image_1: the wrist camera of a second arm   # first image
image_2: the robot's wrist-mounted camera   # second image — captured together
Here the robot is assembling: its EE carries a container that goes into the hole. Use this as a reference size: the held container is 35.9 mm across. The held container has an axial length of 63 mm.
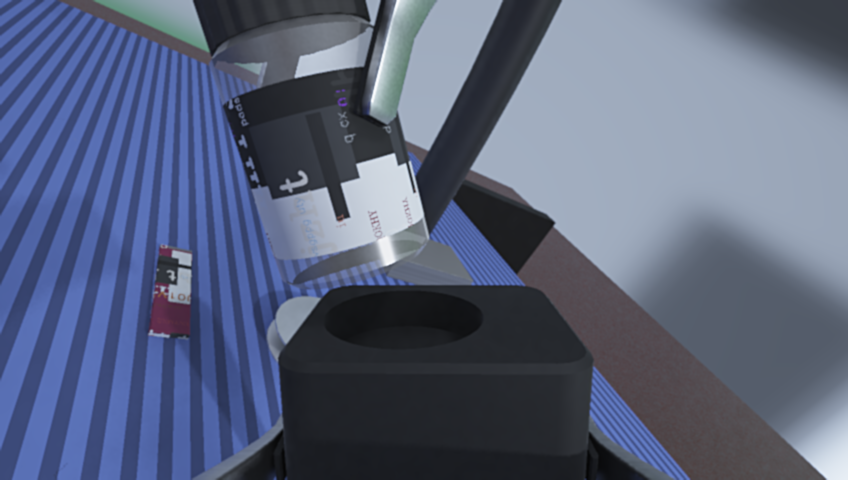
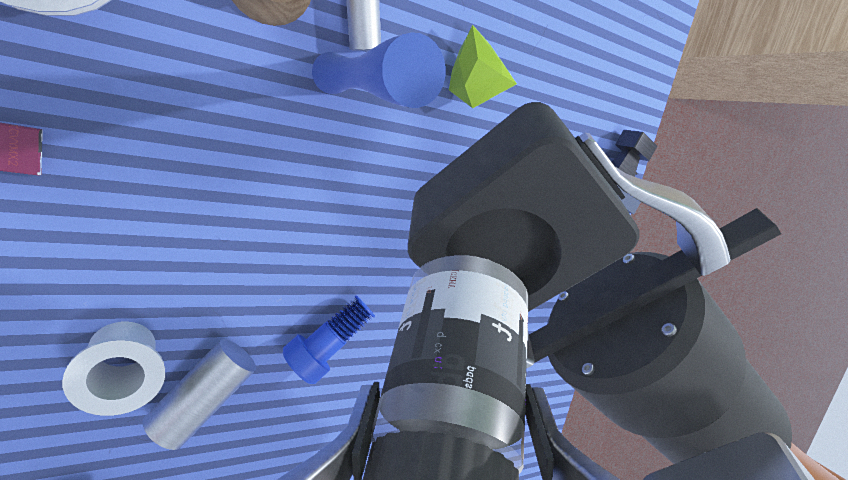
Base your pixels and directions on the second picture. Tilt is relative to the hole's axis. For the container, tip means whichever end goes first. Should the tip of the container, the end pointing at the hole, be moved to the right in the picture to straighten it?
No

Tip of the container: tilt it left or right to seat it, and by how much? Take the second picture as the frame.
Left by 10°

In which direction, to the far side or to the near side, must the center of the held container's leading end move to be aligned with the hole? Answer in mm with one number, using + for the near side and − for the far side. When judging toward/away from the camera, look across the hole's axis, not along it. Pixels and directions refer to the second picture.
+2

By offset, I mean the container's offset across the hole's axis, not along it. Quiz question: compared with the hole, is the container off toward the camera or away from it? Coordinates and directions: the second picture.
Away from it

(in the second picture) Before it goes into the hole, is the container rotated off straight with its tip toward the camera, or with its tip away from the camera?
It's rotated with its tip toward the camera.

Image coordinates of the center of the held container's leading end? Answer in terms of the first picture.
[358, 262]

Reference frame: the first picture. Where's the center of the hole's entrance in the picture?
[404, 314]

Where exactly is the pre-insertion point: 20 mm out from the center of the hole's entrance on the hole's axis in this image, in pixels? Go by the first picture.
[402, 231]

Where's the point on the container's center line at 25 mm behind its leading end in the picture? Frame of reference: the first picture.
[328, 159]

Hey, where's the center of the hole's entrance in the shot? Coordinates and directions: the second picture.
[502, 258]

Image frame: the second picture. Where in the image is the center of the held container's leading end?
[468, 291]

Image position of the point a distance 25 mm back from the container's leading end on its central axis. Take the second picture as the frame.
[458, 363]

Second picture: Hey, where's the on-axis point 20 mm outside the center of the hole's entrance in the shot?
[509, 299]

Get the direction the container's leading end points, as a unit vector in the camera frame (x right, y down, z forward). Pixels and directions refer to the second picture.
[0.18, -0.70, 0.69]

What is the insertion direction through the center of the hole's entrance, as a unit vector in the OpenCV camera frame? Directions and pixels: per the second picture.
[0.05, -0.56, 0.83]

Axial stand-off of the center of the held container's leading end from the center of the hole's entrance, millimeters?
12 mm

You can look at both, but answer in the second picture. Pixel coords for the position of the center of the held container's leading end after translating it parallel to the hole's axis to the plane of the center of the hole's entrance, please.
[467, 268]

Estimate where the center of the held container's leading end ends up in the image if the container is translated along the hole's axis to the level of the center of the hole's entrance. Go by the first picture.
[360, 308]

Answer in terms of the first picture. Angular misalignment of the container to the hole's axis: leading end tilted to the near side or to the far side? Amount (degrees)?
Far side, 1 deg
